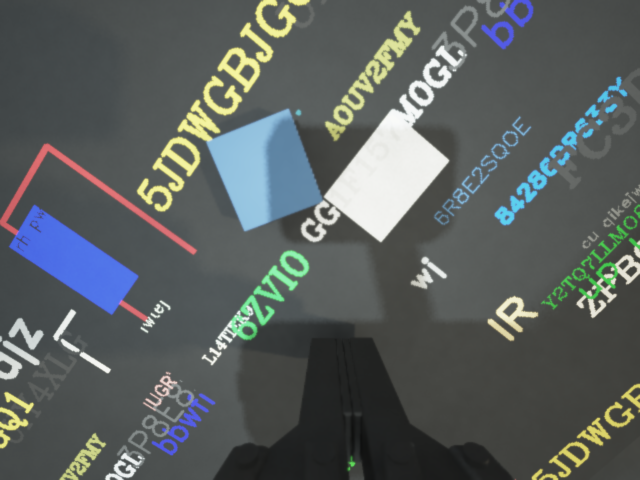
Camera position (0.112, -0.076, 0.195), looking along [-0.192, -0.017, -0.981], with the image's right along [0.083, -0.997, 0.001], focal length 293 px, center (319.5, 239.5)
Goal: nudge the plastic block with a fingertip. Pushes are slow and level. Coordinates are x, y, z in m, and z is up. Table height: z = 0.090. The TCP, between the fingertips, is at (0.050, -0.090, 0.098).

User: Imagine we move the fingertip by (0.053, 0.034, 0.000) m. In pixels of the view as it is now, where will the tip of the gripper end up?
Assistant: (254, 204)

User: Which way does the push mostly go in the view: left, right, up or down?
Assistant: up

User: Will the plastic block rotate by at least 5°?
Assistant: Yes.
